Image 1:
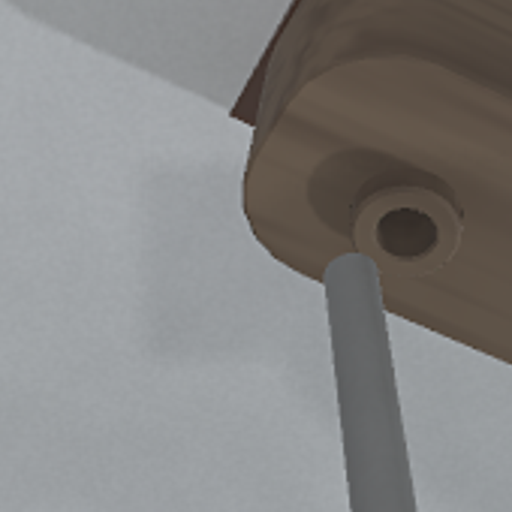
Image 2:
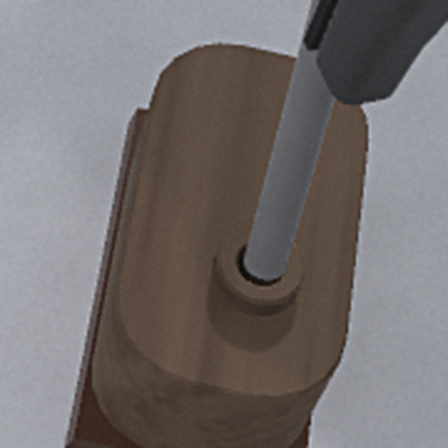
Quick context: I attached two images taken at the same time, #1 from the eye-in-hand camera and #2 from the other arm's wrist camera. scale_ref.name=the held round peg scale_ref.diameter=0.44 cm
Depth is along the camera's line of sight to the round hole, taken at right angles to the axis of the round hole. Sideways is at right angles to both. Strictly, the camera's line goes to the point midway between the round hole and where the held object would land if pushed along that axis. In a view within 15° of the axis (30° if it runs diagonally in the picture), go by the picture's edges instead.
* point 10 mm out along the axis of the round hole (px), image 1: (401, 322)
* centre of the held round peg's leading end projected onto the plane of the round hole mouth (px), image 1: (356, 204)
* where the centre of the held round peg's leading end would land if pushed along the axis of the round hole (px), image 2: (247, 302)
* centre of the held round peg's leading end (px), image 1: (350, 272)
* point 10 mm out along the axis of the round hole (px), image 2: (282, 215)

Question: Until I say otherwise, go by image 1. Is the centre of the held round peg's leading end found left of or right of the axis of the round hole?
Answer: left
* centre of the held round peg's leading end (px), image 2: (264, 264)
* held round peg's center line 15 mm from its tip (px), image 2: (291, 165)

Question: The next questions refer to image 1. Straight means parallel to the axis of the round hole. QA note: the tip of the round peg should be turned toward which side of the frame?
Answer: Right

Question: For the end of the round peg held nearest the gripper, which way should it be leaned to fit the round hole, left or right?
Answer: left
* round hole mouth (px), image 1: (405, 235)
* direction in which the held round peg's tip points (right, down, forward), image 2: [-0.11, 0.66, 0.74]
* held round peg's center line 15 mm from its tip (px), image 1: (372, 427)

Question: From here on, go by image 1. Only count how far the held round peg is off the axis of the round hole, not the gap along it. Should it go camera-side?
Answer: No.

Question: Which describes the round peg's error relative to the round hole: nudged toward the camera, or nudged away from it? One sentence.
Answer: It's nudged toward the camera.
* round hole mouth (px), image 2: (261, 263)

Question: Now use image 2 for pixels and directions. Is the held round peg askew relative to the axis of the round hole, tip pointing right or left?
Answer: right

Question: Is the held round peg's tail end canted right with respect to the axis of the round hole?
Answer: no
